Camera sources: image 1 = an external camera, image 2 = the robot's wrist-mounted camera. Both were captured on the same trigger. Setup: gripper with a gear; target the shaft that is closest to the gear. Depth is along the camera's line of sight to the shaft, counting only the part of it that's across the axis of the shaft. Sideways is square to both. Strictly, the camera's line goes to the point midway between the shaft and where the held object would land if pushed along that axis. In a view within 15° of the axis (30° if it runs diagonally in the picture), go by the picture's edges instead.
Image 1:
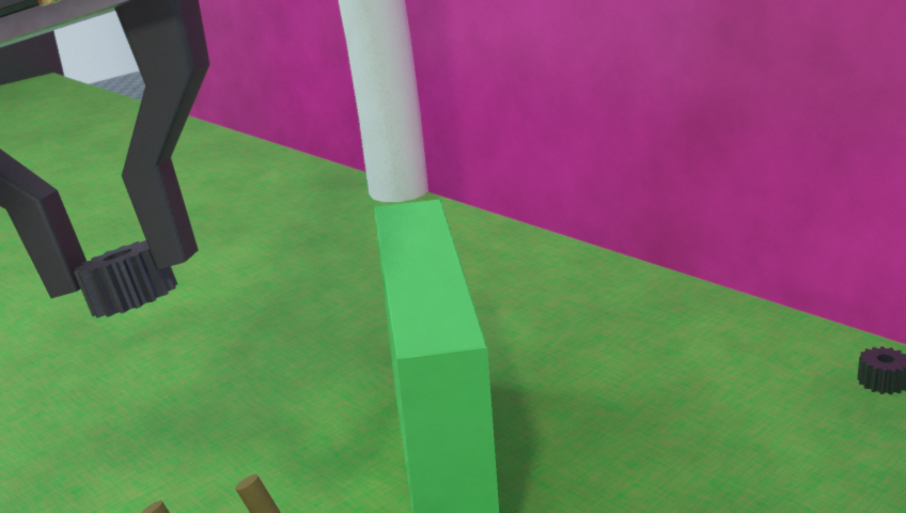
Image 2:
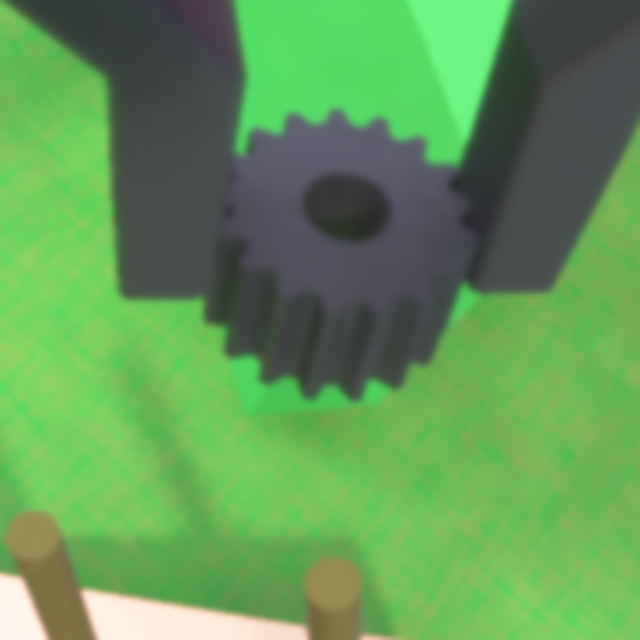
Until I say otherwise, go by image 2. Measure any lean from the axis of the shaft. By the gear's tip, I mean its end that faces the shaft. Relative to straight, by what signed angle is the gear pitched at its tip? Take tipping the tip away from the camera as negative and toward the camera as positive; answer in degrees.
+2°
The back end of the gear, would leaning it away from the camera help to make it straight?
No
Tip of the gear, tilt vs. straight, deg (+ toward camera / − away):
2°
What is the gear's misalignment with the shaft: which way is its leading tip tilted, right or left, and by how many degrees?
Left, 10 degrees
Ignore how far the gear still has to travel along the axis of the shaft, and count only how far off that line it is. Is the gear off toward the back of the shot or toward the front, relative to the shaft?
Toward the back
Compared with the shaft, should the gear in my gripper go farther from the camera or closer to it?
It should go closer to the camera.
